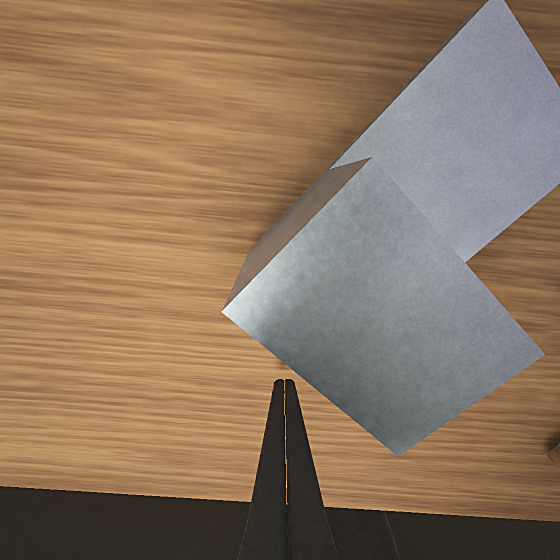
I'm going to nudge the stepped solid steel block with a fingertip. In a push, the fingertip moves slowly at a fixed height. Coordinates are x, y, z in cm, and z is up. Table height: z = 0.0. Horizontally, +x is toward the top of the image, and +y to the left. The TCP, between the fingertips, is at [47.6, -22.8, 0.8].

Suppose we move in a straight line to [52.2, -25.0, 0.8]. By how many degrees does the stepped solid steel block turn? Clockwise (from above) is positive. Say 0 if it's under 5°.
0

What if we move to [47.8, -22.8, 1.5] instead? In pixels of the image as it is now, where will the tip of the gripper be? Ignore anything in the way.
[282, 388]

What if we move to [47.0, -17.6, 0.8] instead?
[169, 392]

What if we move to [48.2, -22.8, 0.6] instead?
[284, 368]
